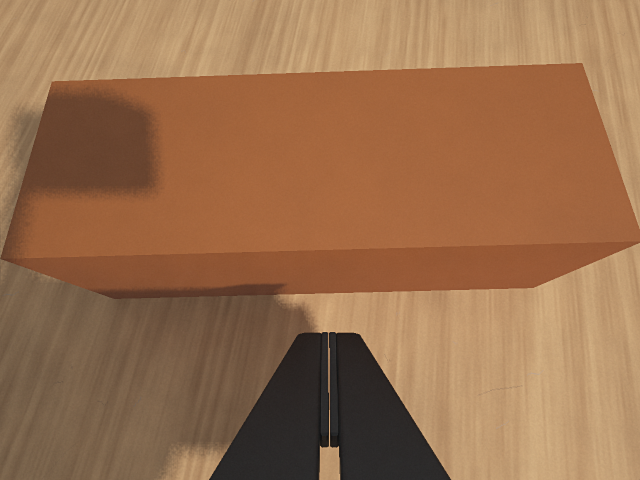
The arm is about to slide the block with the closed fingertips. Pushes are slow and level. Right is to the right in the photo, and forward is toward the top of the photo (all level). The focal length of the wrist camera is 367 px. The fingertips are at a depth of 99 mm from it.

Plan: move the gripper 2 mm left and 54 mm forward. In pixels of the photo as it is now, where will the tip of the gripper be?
(320, 164)

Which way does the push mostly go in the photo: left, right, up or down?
up

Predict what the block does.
It slides along with almost no turn.

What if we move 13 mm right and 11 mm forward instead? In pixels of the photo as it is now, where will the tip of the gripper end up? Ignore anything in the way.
(376, 298)

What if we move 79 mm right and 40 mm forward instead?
(588, 201)

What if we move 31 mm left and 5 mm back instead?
(211, 356)

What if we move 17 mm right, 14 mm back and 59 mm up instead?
(485, 418)

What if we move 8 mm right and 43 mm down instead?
(348, 348)

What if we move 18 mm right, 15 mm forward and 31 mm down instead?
(377, 301)

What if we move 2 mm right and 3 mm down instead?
(335, 338)

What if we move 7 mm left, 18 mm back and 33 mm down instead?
(309, 400)
